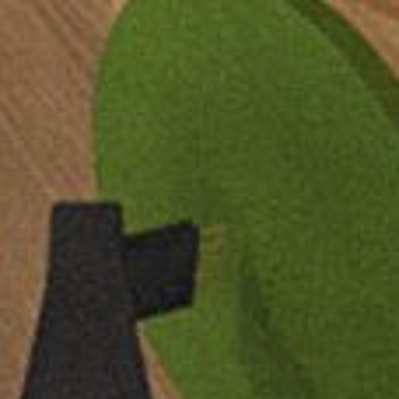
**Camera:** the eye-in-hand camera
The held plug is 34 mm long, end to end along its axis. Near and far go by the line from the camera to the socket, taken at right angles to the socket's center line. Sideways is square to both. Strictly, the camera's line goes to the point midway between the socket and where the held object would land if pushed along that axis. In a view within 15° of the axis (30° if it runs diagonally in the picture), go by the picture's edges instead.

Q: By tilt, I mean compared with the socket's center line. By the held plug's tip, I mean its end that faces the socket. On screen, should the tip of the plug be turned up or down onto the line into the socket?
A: up
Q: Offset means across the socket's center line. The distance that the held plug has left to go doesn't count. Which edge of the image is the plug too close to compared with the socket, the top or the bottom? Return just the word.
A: top
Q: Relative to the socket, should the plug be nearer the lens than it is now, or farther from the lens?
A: Nearer
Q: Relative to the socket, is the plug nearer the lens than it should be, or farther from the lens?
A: Farther
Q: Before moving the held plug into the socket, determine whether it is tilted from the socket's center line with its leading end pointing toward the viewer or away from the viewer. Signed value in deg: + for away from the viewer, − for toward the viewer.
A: -6
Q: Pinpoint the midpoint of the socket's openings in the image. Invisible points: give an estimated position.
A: (268, 299)
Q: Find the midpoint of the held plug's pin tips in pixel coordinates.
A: (221, 255)
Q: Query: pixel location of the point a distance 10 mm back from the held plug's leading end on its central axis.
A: (174, 268)
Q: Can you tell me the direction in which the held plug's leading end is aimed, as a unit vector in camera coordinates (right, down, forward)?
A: [0.94, -0.14, 0.31]
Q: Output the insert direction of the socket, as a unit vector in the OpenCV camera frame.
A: [0.88, -0.19, 0.44]
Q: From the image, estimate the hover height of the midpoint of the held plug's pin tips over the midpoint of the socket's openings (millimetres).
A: 3.7
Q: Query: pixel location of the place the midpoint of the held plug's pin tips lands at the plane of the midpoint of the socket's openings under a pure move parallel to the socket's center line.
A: (236, 249)
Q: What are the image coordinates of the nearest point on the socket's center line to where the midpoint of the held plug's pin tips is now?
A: (253, 306)
